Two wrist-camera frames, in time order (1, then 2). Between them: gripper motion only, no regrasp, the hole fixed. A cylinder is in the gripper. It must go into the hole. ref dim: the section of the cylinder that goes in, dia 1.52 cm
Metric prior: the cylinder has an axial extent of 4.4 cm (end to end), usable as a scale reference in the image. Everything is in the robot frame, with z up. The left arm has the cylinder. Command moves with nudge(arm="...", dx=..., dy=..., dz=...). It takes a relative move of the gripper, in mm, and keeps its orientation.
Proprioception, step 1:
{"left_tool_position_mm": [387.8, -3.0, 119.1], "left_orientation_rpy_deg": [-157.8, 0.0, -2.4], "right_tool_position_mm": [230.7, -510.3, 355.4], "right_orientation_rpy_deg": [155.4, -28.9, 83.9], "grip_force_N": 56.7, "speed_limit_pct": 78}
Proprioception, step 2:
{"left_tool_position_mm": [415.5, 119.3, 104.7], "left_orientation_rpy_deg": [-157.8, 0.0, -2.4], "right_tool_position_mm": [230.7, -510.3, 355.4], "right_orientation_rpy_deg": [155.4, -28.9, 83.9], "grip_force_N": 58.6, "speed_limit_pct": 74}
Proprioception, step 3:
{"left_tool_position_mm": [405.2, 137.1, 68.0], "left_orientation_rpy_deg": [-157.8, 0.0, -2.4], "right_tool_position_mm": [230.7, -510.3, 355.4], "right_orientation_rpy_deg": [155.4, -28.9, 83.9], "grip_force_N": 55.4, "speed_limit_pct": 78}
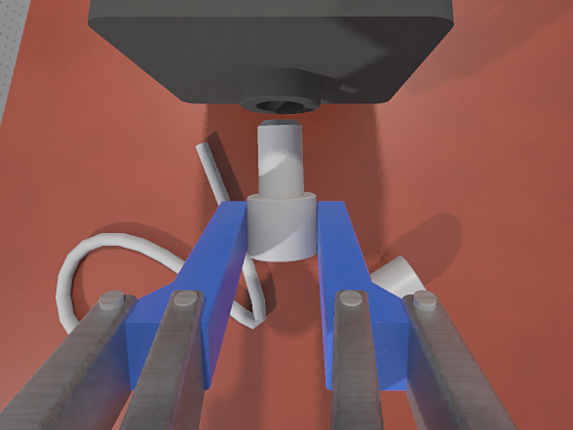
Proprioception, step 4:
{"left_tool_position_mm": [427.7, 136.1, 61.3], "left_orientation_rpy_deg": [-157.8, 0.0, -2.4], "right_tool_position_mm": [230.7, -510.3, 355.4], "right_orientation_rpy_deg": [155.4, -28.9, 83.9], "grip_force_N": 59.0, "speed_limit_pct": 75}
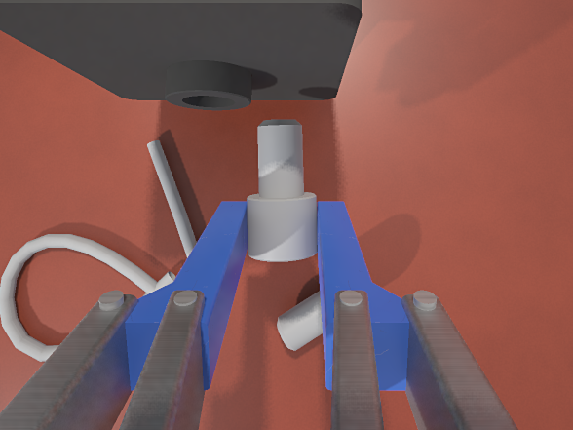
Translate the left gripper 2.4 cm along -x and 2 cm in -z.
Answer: nudge(arm="left", dx=-24.0, dy=0.0, dz=-20.0)
